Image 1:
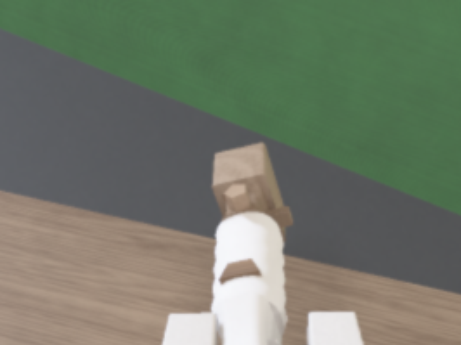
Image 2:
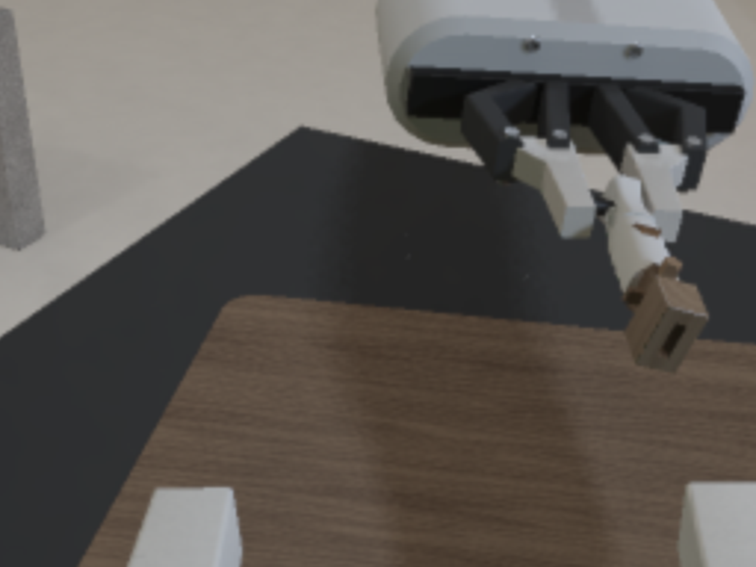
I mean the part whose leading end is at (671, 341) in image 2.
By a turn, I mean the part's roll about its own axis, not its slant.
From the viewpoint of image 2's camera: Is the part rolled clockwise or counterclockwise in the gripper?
Clockwise
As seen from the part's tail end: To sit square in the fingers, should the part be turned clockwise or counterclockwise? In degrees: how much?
14° clockwise
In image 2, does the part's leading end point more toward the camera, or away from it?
Toward
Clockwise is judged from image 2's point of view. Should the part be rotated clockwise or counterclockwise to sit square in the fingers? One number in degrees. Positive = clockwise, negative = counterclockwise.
-14
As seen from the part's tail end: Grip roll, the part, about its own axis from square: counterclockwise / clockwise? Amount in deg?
14° counterclockwise
